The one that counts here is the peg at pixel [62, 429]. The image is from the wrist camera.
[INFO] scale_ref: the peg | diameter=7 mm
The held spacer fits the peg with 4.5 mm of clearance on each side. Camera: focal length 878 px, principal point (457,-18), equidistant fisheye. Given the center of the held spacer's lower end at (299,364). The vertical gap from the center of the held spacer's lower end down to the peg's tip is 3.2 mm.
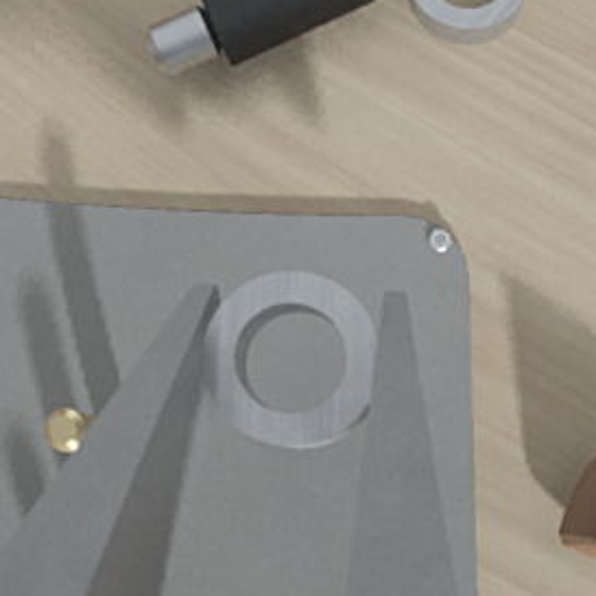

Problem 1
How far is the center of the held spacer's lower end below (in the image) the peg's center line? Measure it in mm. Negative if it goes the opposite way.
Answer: -22
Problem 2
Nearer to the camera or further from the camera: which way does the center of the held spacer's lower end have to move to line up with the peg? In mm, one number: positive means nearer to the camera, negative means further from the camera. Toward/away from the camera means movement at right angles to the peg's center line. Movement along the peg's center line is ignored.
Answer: -33
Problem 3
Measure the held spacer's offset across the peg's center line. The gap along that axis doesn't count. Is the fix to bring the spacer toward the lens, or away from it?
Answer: Away from the lens, 33 mm.
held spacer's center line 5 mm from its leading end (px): (293,360)
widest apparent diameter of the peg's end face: 29 px
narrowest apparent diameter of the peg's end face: 27 px
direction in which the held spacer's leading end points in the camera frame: [0.00, 0.53, 0.85]
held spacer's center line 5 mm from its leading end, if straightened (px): (294,360)
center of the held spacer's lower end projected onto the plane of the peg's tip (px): (301,367)
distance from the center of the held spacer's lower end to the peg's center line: 39 mm
